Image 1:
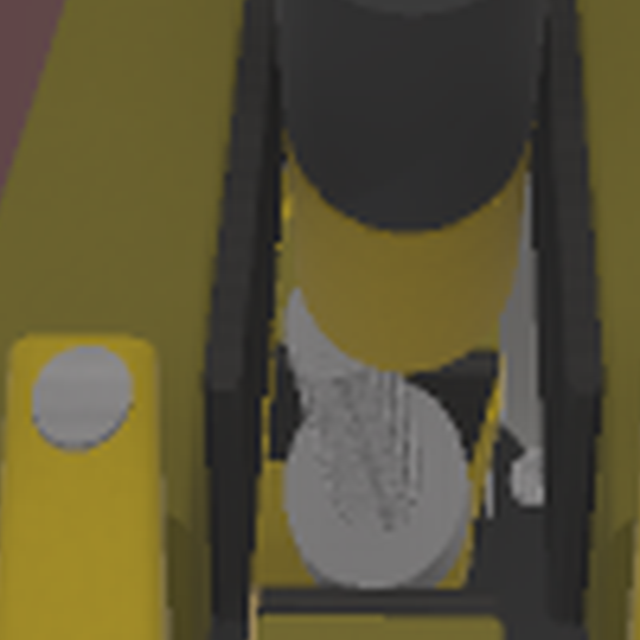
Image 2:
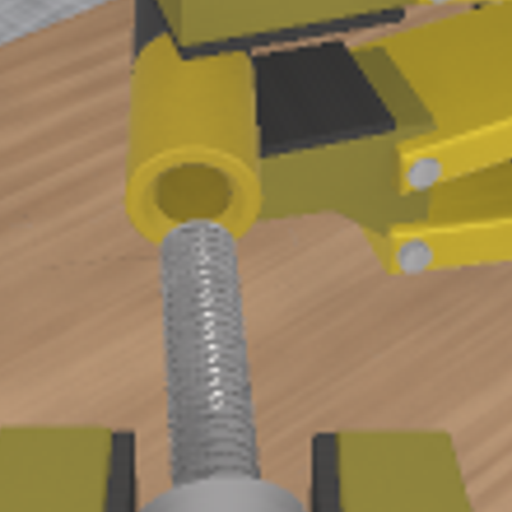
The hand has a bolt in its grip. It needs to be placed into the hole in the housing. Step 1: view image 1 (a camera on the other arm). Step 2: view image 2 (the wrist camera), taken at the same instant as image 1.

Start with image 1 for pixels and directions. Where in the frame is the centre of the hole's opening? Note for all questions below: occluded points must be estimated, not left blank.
[406, 249]
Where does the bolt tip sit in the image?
[335, 317]
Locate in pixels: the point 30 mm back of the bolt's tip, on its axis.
[373, 472]
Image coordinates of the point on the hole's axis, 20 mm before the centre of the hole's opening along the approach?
[404, 351]
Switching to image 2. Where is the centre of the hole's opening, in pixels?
[193, 203]
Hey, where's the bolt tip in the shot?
[197, 245]
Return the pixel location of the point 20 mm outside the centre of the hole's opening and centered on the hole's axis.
[194, 339]
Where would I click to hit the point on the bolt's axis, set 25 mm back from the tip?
[214, 462]
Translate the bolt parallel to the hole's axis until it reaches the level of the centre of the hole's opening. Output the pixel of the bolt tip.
[196, 167]
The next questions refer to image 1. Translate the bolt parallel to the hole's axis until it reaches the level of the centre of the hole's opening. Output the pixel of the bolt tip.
[332, 253]
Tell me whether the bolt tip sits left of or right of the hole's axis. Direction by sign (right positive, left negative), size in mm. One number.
-5
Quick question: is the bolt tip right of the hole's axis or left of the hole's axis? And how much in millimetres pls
Left, 5 mm
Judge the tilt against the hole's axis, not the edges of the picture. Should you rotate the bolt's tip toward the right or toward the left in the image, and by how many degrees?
Toward the right, 5.2°
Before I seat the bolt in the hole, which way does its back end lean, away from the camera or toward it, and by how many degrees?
Toward the camera, by 3.4 degrees.
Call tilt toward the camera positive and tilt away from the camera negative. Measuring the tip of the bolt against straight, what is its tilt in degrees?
-3.4°
